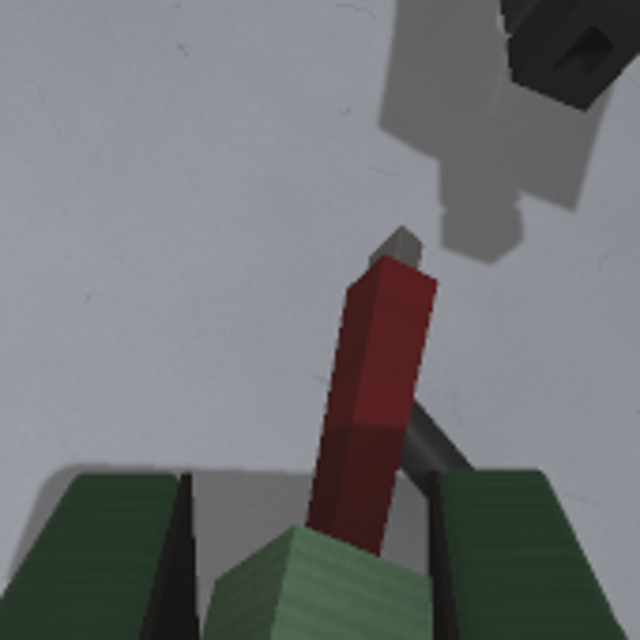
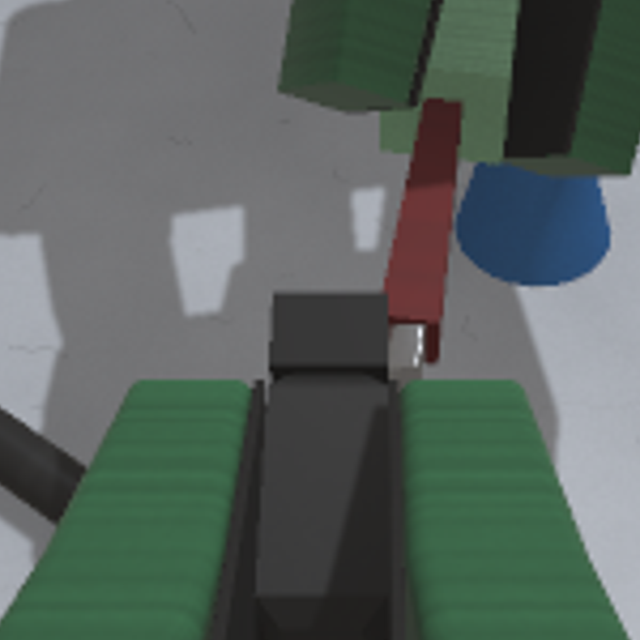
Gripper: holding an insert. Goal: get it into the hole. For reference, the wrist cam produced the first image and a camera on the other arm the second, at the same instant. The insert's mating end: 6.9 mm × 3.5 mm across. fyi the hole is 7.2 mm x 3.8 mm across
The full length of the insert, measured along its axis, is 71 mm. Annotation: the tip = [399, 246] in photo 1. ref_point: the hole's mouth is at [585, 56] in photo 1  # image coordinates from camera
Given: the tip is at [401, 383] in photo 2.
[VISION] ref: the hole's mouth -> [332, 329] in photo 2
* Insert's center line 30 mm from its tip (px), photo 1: [347, 515]
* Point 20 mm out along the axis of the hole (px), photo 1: [618, 213]
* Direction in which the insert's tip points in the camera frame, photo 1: [0.16, -0.73, 0.67]
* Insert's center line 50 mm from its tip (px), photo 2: [455, 35]
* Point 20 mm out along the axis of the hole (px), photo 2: [337, 127]
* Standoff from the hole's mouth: 0.72 cm
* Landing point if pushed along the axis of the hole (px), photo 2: [402, 454]
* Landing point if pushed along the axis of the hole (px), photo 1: [397, 195]
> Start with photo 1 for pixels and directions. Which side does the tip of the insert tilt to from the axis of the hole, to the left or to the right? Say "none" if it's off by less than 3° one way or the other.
Right
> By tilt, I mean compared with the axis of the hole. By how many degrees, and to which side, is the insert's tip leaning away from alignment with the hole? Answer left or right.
10 degrees, right
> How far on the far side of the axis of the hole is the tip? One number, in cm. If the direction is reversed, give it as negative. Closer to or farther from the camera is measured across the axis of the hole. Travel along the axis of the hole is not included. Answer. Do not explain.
1.70
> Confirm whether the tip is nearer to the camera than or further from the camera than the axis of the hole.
Further
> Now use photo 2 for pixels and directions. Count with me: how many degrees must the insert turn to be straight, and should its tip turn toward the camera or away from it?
6 degrees, away from the camera.
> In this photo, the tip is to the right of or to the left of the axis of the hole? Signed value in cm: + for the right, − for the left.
0.63
